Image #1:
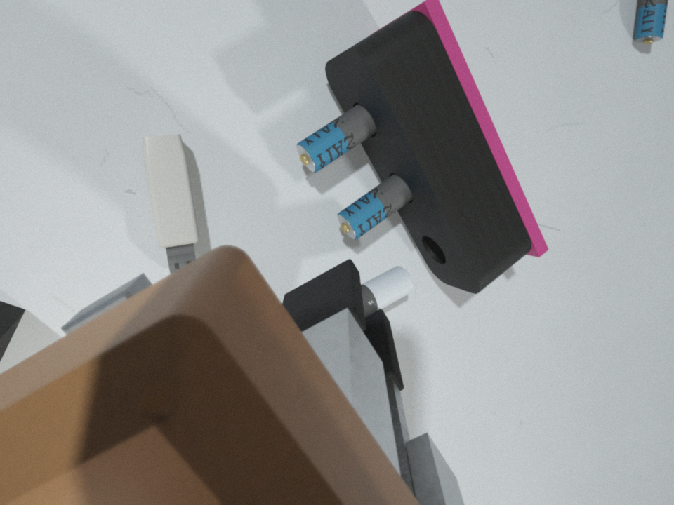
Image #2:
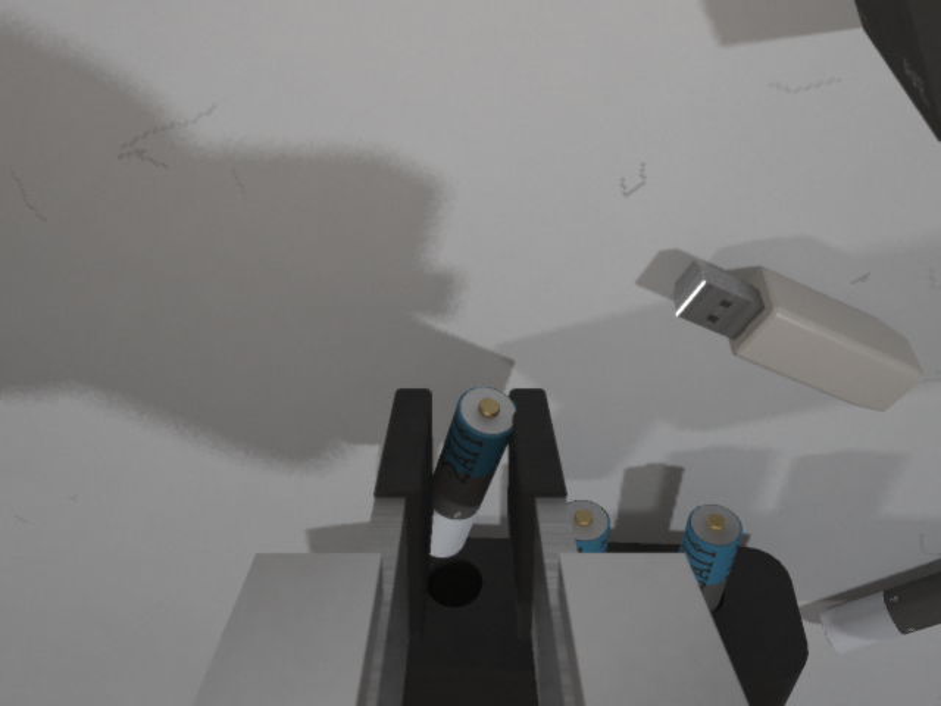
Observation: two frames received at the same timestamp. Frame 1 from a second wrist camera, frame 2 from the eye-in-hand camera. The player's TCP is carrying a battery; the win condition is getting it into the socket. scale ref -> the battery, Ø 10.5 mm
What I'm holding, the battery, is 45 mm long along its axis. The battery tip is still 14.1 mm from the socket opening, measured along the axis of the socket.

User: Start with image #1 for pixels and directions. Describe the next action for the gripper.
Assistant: Swing the battery's rear end 8 degrees toward the bottom of the picture and 12 degrees further from the camera, pivoting on its tip. Shift the battery 1.7 mm toward the top of the picture and 3.1 mm nearer to the camera. Then slide it straight in.
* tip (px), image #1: (404, 279)
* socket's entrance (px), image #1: (433, 250)
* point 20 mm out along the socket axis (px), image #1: (390, 283)
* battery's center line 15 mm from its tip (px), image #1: (369, 297)
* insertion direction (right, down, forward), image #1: [0.79, -0.57, 0.23]
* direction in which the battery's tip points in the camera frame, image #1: [0.83, -0.40, 0.40]
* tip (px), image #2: (439, 534)
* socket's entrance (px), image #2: (454, 582)
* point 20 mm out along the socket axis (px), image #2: (453, 525)
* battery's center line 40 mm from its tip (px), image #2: (482, 423)
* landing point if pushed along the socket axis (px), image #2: (441, 573)
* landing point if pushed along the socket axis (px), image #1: (434, 256)
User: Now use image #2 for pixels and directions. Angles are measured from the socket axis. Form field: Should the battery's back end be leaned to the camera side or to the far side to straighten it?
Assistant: The back end should be leaned 8° to the far side.
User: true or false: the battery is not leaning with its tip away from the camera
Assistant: false
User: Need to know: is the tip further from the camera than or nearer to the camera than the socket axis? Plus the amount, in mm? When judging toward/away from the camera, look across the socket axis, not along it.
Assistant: further, 2.2 mm
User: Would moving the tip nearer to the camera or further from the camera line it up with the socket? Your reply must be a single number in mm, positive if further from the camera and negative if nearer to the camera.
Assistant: -2.2
